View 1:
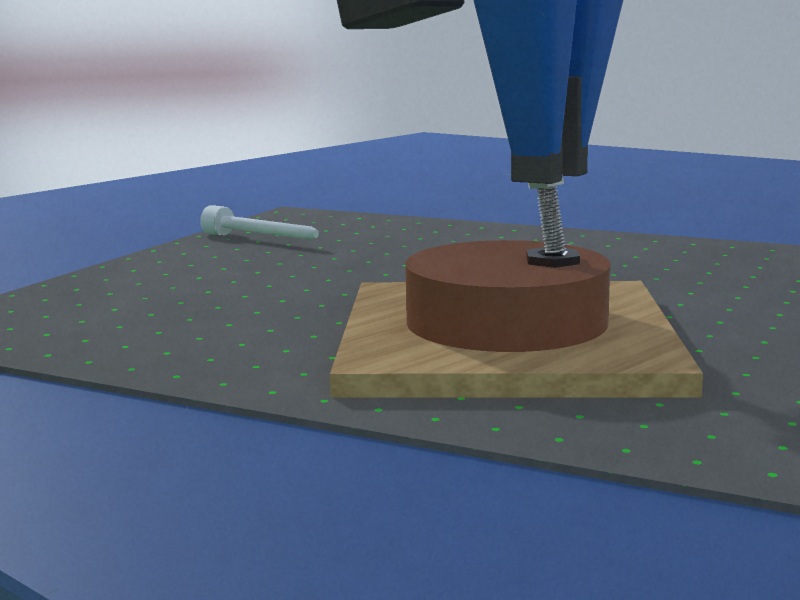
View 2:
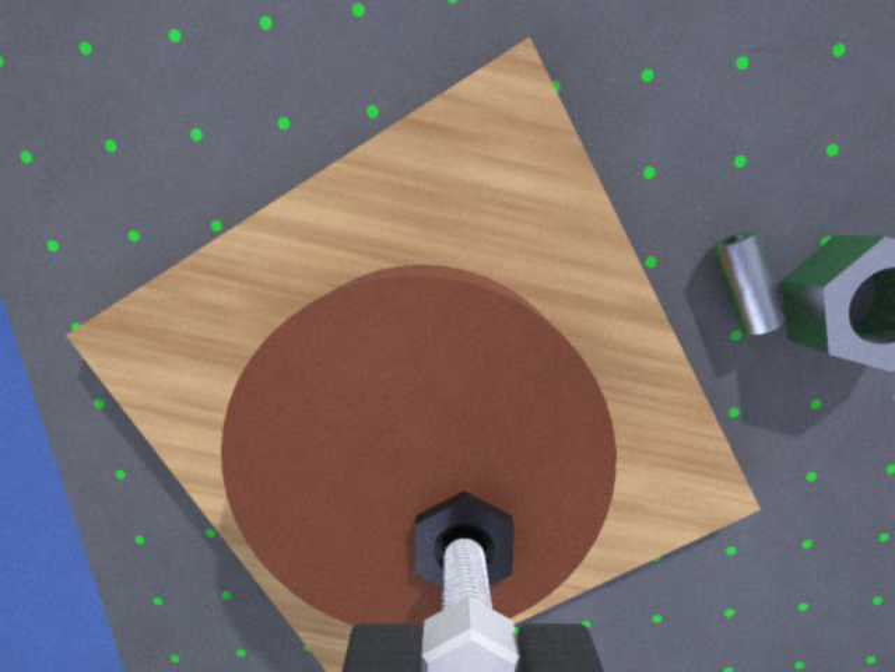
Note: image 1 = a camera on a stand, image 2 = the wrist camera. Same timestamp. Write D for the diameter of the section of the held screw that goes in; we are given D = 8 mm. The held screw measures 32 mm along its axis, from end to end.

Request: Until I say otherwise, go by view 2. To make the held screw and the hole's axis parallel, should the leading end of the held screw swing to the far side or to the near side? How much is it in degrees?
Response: 10° to the near side
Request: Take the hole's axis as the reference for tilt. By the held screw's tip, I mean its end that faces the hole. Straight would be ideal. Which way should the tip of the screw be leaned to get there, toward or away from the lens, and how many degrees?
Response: Toward the lens, 10°
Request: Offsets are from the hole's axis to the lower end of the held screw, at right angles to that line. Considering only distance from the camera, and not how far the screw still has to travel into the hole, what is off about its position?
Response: It is too far from the camera
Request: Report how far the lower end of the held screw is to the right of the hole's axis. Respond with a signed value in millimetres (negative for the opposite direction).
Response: 0
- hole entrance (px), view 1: (552, 252)
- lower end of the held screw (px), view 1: (555, 250)
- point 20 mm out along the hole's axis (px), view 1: (553, 199)
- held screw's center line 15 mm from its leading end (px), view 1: (549, 211)
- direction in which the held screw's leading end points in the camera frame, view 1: [0.16, 0.97, 0.17]
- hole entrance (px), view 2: (464, 550)
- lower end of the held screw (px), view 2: (464, 557)
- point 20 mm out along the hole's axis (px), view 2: (467, 635)
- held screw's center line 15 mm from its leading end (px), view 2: (466, 605)
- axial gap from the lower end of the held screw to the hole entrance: 1 mm
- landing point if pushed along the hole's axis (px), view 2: (464, 555)
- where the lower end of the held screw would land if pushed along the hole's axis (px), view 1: (555, 253)
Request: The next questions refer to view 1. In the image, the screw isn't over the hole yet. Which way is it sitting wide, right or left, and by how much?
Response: Right, 1 mm
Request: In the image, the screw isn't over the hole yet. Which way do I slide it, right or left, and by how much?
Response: Left, 1 mm
